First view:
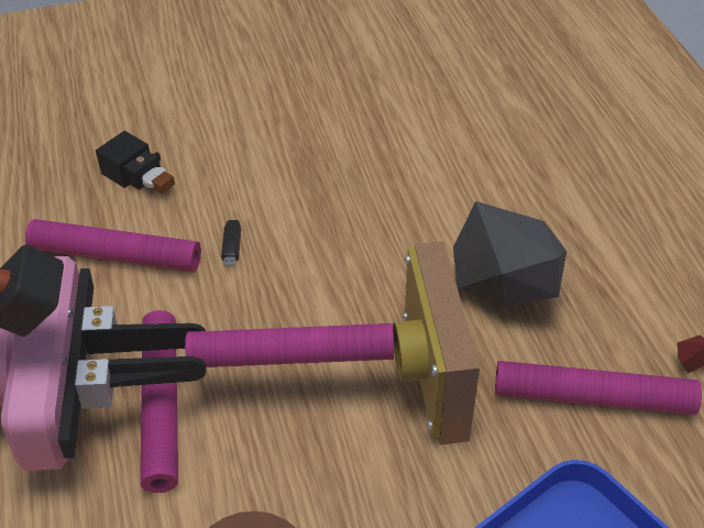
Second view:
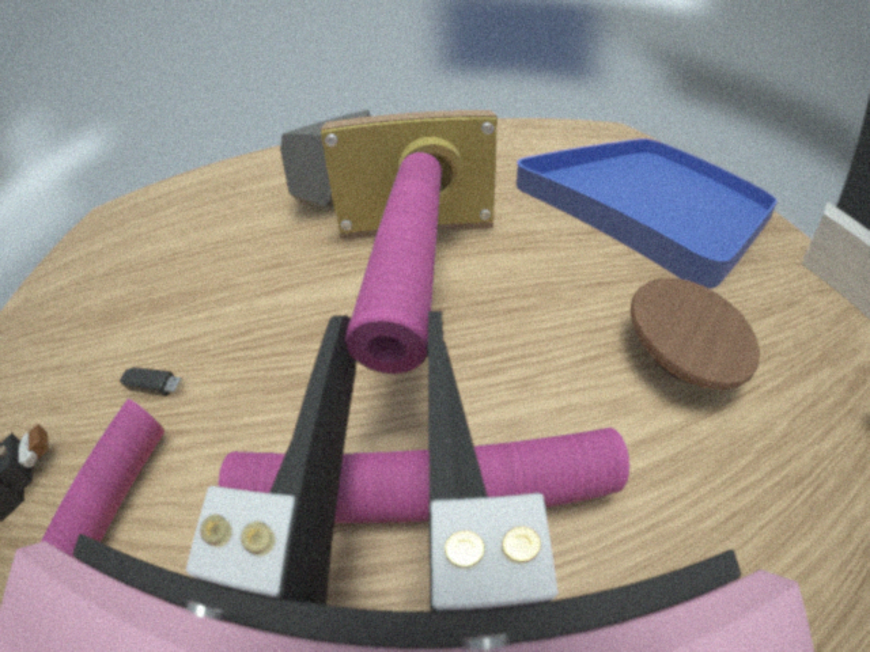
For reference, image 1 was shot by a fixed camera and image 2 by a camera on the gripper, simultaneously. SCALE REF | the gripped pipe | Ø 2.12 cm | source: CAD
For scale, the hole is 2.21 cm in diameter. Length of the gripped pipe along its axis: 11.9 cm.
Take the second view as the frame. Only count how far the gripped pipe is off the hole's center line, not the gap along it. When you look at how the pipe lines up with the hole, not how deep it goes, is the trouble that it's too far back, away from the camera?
No

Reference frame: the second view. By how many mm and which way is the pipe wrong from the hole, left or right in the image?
6 mm left

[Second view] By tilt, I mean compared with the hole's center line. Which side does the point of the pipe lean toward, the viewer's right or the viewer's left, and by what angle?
The viewer's right, 6°

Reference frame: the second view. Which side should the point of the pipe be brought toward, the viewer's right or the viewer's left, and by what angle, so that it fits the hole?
The viewer's left, 6°
